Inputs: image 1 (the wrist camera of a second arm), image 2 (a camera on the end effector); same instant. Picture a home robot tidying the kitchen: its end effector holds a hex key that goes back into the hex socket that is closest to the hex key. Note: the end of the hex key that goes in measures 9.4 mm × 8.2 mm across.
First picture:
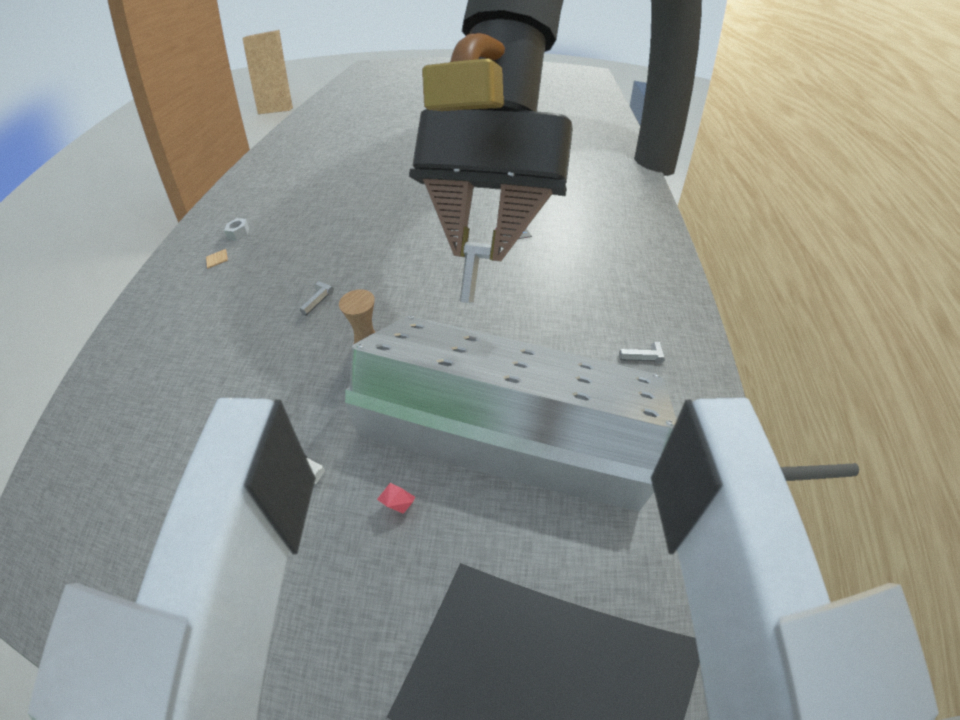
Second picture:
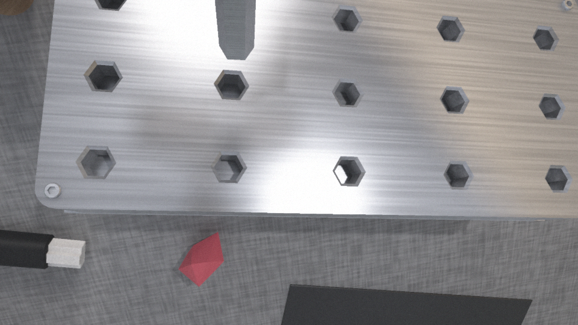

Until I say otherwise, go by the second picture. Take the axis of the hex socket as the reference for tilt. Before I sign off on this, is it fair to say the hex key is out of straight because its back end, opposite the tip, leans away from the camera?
Yes
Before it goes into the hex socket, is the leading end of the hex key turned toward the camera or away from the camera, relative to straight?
toward
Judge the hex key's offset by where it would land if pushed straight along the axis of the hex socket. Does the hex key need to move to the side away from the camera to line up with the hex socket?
Yes
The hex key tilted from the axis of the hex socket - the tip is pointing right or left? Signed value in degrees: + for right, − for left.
4.9
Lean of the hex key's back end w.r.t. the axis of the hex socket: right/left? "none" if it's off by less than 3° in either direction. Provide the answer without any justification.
Left
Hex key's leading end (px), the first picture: (466,302)
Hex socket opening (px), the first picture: (459,349)
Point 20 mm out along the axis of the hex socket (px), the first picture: (463,320)
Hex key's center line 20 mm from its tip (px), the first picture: (470,271)
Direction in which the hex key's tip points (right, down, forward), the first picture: [-0.13, 0.97, 0.18]
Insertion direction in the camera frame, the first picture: [-0.16, 0.92, 0.35]
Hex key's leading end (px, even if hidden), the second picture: (236,47)
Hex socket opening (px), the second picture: (231,84)
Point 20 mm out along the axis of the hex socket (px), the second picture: (234,62)
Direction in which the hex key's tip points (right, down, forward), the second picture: [-0.10, 0.31, 0.94]
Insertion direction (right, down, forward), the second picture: [-0.17, 0.16, 0.97]
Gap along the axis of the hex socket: 32.3 mm
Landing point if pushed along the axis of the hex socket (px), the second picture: (231,87)
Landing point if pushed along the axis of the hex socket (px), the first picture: (459,349)
